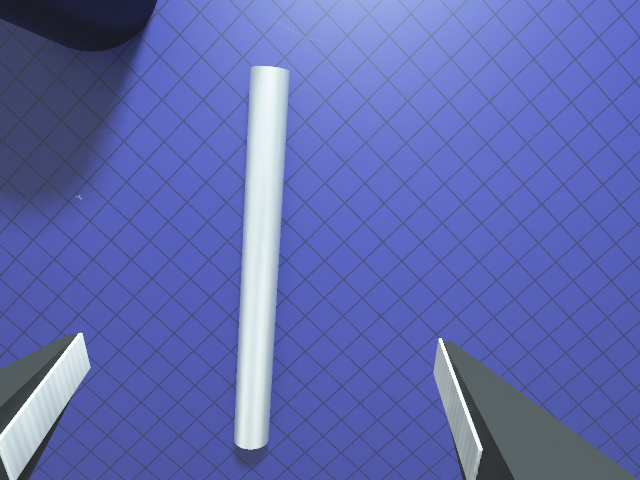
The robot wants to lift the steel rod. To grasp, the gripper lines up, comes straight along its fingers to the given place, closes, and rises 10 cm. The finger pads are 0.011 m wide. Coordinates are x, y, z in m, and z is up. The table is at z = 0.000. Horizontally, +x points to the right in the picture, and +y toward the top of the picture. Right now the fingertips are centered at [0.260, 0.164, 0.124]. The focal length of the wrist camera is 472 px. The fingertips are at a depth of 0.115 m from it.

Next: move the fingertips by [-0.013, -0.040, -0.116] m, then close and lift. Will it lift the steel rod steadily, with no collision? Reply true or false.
true

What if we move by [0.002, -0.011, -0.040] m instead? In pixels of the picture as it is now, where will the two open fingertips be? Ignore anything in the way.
[153, 331] and [411, 335]

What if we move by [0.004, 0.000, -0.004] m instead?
[109, 343] and [446, 349]

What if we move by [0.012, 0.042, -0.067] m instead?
[197, 167] and [428, 171]

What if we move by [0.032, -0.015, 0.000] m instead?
[220, 408] and [560, 414]

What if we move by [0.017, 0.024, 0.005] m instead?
[142, 257] and [521, 263]

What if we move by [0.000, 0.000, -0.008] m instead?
[102, 338] and [427, 343]
